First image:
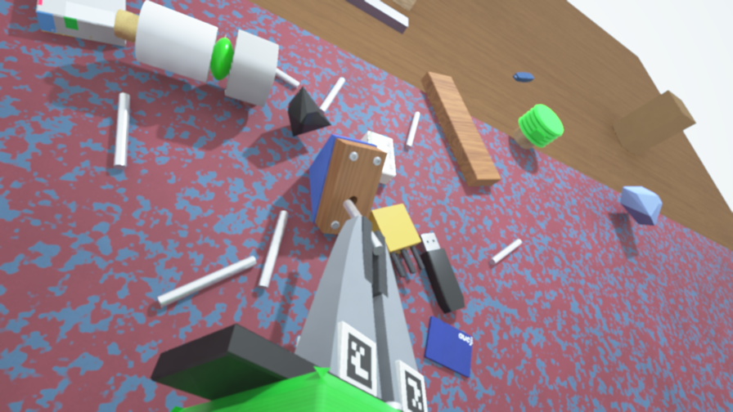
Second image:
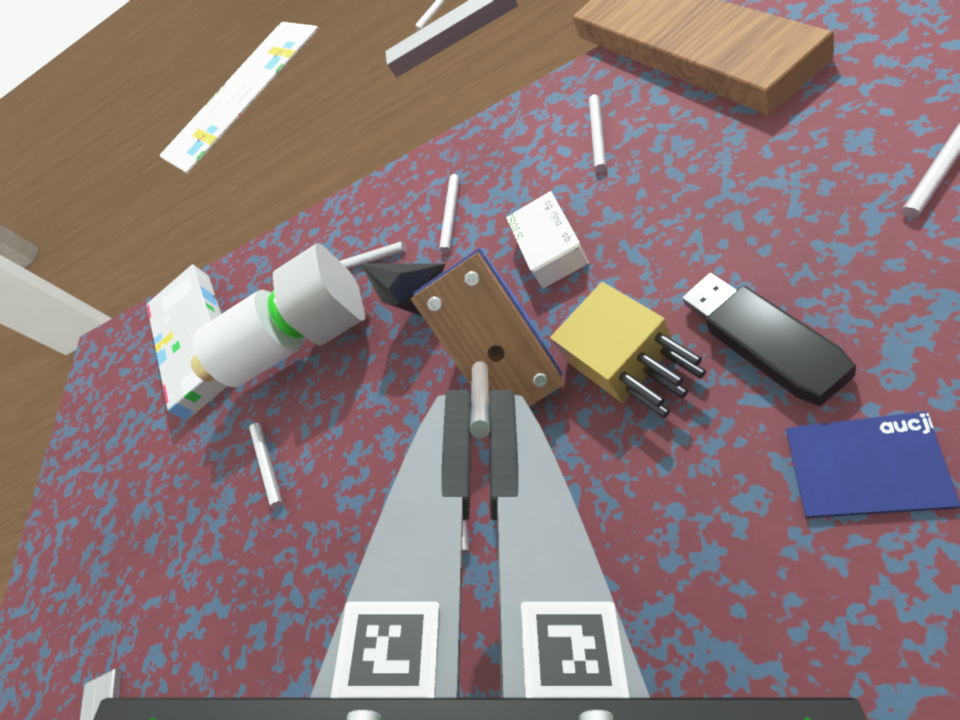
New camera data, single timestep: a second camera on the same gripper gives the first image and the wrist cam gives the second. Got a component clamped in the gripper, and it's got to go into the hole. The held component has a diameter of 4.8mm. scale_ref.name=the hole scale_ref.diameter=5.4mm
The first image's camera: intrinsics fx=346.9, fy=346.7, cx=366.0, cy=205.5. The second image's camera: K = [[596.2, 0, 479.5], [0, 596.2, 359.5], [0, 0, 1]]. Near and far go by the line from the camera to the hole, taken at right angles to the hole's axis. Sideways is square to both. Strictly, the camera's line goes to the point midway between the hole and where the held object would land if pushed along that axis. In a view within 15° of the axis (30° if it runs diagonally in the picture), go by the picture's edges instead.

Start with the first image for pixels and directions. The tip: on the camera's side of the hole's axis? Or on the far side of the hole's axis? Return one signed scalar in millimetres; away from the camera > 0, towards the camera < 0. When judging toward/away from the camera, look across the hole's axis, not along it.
-5.0

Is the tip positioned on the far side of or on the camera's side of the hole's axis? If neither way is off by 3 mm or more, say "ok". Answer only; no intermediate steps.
camera's side

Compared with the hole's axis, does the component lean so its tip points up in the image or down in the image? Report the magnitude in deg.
6.6 degrees up

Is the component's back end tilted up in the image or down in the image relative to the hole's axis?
down
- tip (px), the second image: (480,368)
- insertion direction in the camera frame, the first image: [-0.42, -0.36, 0.83]
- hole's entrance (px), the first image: (353,200)
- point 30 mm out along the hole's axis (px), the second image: (495,377)
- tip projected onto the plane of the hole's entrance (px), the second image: (480,364)
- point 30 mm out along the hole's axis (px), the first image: (377,223)
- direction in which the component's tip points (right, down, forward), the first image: [-0.35, -0.46, 0.82]
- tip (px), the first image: (347,203)
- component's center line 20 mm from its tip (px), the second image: (480,393)
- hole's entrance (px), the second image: (496,353)
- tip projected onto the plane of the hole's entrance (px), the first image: (343,199)
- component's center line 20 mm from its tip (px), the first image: (360,223)

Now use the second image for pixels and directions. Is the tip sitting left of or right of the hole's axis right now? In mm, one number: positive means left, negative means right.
+4.9

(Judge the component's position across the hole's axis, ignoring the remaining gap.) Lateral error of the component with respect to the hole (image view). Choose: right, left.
Left
